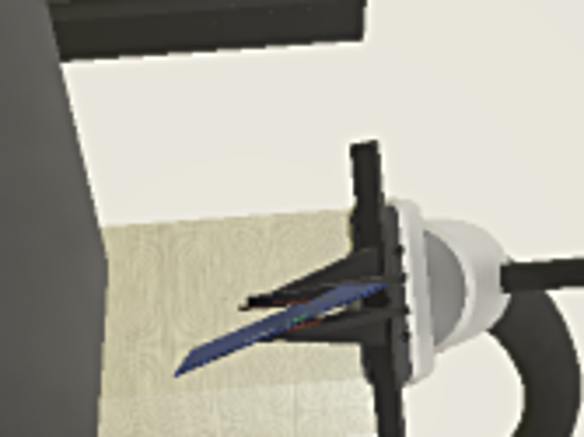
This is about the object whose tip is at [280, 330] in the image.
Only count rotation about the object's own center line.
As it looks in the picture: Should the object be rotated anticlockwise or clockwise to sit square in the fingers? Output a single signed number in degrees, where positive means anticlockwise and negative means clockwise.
-17
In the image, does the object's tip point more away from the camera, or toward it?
toward
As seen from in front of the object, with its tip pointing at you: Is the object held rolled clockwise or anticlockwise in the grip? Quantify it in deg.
anticlockwise, 17°
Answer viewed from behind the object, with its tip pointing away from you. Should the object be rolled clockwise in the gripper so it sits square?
no
